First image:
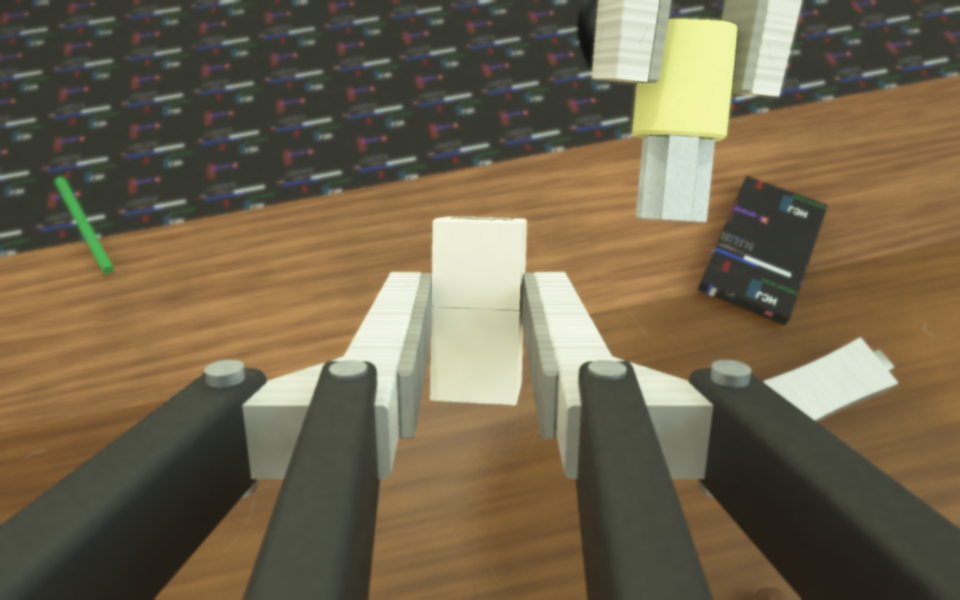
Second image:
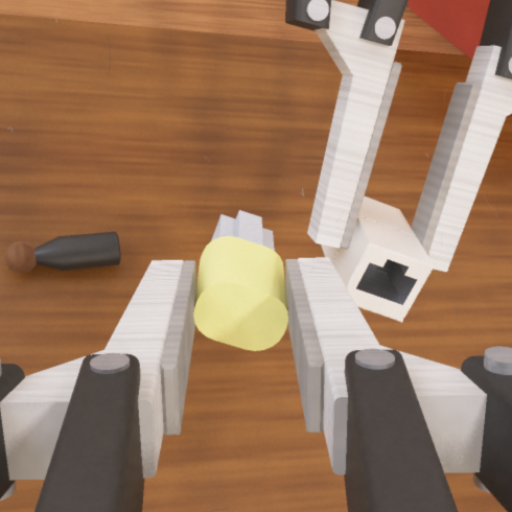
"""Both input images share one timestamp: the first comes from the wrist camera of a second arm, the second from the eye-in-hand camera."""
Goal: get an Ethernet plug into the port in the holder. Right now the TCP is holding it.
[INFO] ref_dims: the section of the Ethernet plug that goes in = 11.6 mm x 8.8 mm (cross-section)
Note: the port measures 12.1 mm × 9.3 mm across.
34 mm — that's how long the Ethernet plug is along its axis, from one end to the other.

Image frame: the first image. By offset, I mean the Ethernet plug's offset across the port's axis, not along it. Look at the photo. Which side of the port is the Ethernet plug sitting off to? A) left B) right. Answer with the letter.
B
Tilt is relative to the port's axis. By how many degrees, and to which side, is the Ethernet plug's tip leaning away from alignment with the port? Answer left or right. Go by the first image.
2.2 degrees, left
